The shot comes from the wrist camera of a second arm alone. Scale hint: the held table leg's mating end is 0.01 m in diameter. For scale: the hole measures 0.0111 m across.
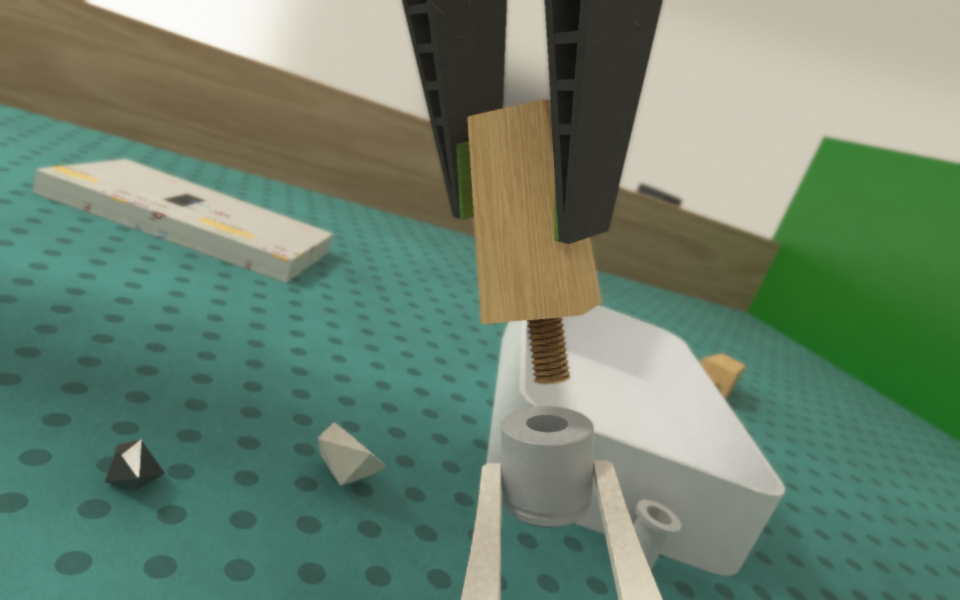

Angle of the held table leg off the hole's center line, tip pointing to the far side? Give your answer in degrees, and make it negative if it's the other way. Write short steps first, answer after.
If it were straight, the held table leg would be seen about 70° from end-on
It's seen about 78° from end-on
Its tail end leans 78 - 70 = 8° to the far side, so its tip points to the near side
Final answer: -8
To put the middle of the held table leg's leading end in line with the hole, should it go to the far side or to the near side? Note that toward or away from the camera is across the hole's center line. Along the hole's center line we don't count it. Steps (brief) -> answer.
Tip at (552, 380), hole at (547, 423)
Gap along the axis ≈ 11.2 mm
Pushed straight in, it lands at (552, 420)
Its miss has a component of 3.5 px to the far side
Scale that way ≈ 1.56 px/mm
Offset = 3.5 / 1.56 = 2.2 mm
Final answer: near side
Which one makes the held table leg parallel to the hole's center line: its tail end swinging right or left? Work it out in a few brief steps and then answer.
Tip at (552, 380)
50 mm back along its center line: (527, 188)
If it were straight, that would be at (553, 186)
The difference has a component of 26.0 px left
At about 4.02 px/mm, that's 26.0 / 4.02 = 6.5 mm
Its tail end leans asin(6.5 / 50) = 7° that way, so its tip points right
Final answer: right
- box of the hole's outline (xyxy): [525, 414, 568, 432]
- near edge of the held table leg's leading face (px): (552, 384)
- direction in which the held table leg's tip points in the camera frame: [0.13, 0.99, 0.07]
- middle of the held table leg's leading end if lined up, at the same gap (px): (547, 382)
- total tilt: 11°
